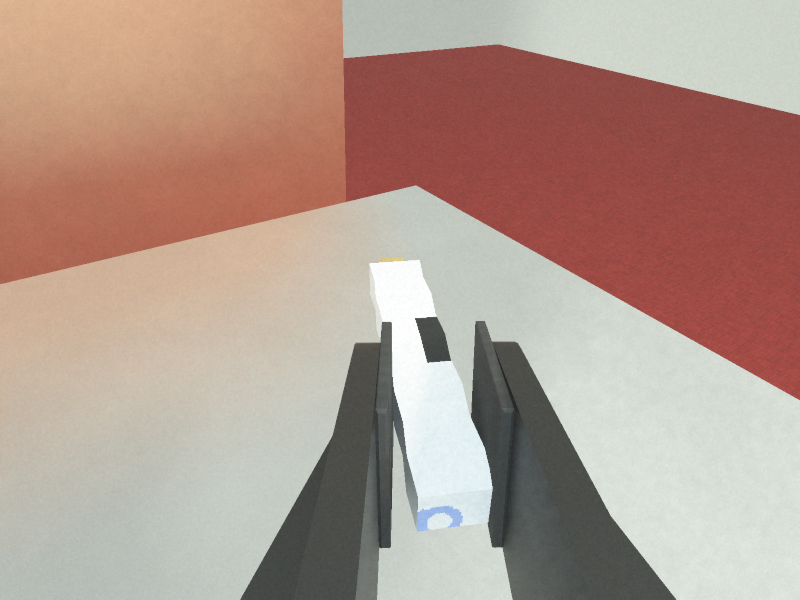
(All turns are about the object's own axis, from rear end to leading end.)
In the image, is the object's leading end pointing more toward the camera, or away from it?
Away
